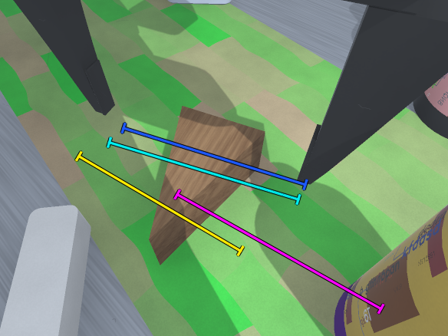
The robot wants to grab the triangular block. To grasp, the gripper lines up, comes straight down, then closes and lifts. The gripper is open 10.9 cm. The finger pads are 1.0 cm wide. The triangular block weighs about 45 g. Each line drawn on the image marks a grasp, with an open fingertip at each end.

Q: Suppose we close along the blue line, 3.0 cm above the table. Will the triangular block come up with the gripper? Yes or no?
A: Yes
